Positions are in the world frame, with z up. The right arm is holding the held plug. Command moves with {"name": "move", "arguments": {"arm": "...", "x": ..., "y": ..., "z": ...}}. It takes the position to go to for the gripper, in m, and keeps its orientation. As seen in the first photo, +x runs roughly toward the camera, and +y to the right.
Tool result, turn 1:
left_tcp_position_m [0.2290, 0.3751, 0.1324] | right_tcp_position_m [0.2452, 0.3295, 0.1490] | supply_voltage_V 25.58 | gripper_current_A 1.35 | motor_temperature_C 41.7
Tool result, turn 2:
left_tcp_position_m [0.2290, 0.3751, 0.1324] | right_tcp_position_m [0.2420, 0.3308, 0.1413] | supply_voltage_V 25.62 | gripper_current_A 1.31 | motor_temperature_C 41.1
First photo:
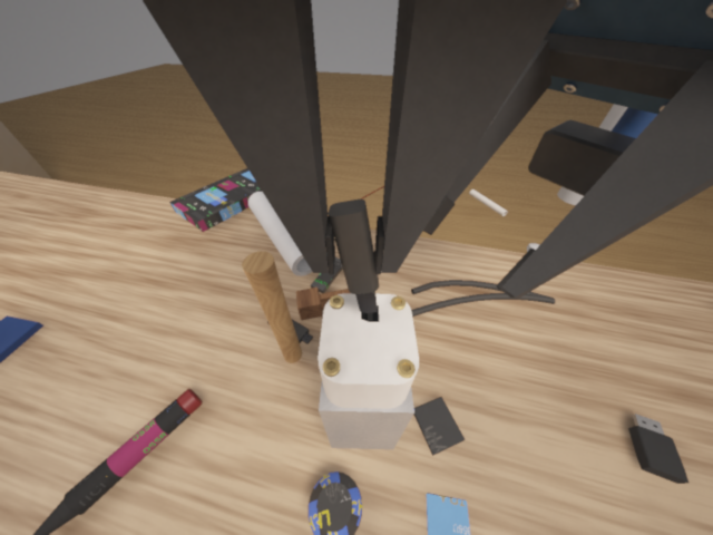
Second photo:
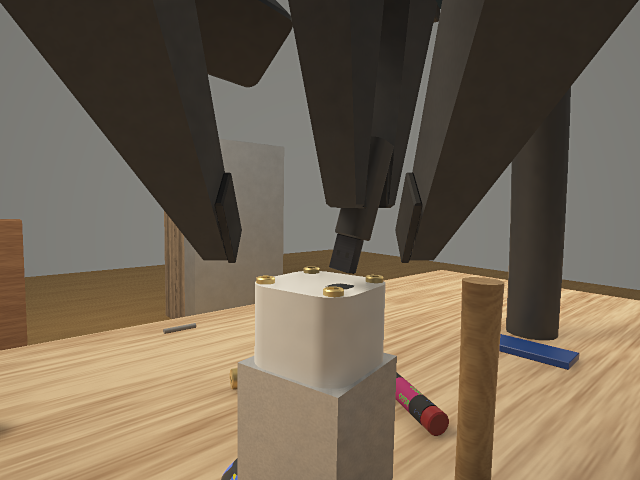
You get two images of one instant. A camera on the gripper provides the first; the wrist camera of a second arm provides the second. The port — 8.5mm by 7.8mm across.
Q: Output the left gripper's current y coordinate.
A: 0.3751 m
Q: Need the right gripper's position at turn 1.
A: [0.2452, 0.3295, 0.1490]
